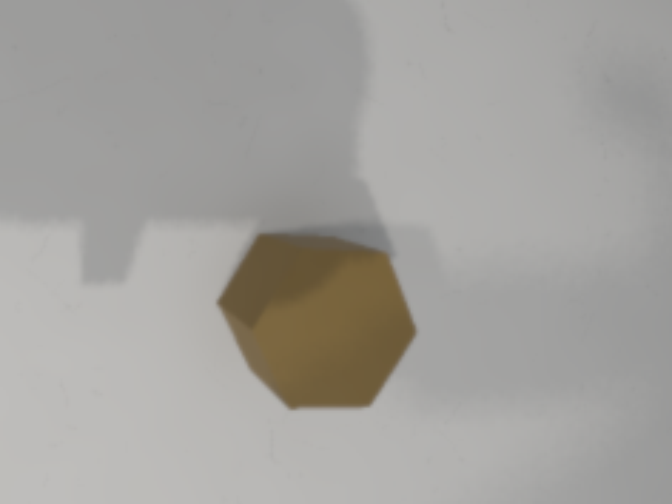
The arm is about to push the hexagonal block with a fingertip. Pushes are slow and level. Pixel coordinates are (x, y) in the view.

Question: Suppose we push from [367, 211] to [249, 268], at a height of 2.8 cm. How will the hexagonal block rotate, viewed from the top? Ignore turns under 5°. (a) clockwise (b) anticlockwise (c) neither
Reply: b
